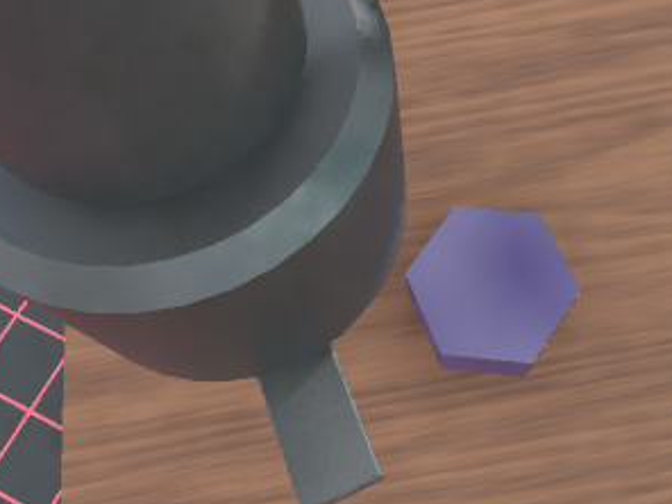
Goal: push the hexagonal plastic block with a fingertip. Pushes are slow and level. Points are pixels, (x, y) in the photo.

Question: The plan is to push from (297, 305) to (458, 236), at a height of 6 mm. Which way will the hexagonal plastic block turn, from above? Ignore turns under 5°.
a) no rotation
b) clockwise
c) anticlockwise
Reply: b
